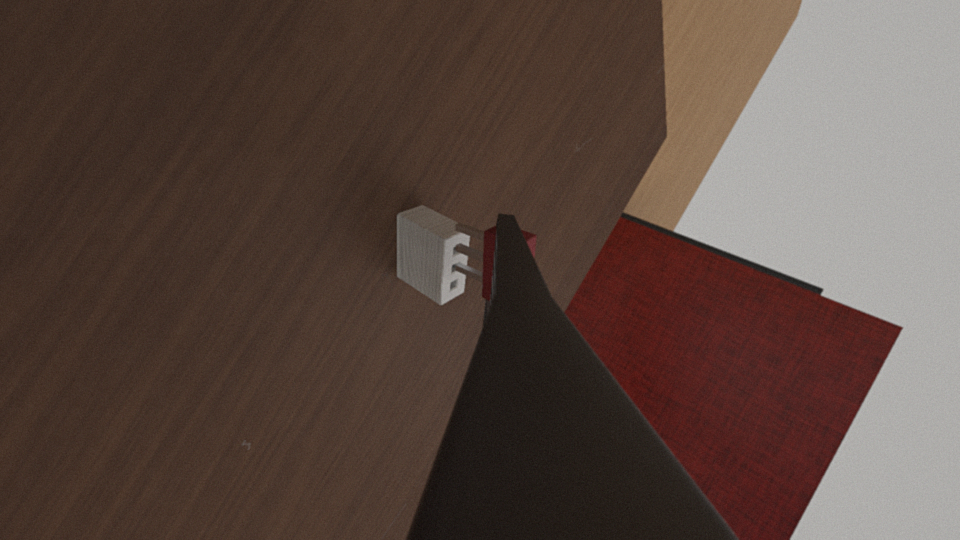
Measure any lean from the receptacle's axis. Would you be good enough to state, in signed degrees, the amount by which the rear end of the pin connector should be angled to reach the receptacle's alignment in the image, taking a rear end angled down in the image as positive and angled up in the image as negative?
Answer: +5°
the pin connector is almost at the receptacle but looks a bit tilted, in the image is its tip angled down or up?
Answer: its tip is angled down.
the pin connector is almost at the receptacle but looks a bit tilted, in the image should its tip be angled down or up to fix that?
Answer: its tip should be angled up.
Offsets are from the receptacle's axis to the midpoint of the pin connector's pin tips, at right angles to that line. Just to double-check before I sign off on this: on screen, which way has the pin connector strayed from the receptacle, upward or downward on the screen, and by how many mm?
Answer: Upward, 7.2 mm
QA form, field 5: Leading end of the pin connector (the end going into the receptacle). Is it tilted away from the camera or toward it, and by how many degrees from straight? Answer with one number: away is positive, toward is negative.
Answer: 4°
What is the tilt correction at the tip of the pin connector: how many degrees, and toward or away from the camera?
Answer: 4° toward the camera
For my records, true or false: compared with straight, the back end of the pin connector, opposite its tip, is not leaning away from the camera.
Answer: True
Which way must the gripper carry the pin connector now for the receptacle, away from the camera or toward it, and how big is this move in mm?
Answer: Away from the camera, 10.7 mm.
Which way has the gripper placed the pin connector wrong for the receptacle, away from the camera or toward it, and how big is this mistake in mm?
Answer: Toward the camera, 10.7 mm.
